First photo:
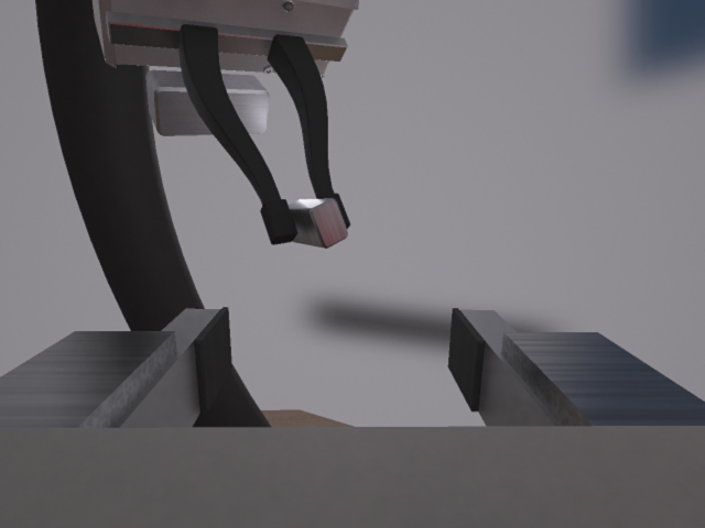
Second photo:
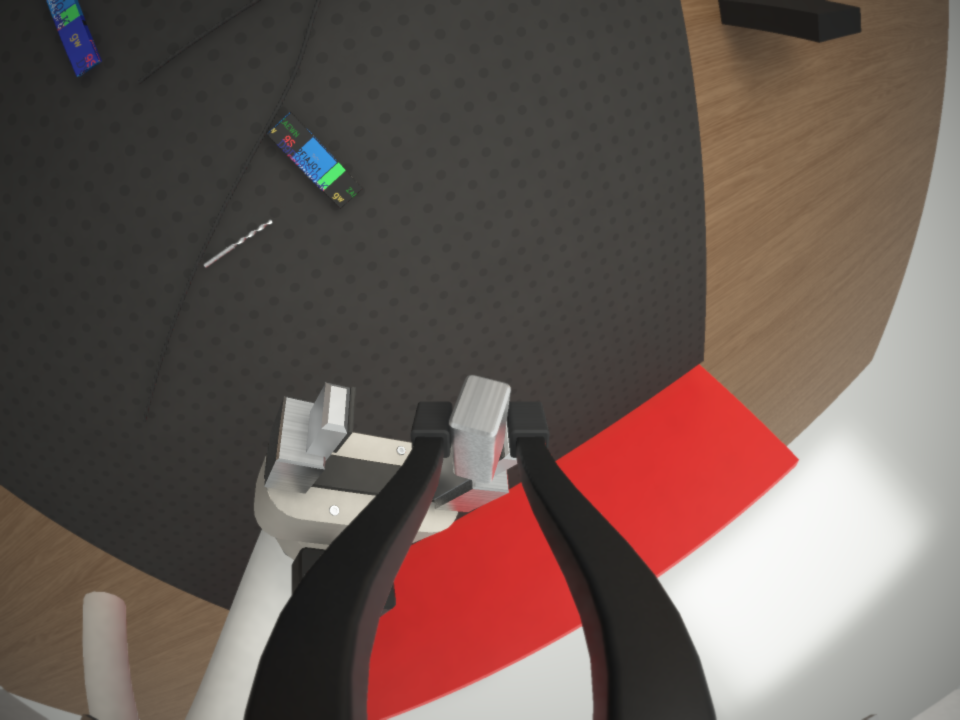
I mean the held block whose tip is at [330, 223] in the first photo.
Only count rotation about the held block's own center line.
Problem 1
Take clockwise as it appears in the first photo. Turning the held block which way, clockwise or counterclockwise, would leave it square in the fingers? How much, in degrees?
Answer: 17 degrees clockwise

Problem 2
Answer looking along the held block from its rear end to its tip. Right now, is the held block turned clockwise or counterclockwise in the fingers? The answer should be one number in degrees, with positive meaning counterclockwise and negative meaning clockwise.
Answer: -17

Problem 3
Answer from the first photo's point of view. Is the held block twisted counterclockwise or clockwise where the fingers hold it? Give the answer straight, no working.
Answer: counterclockwise
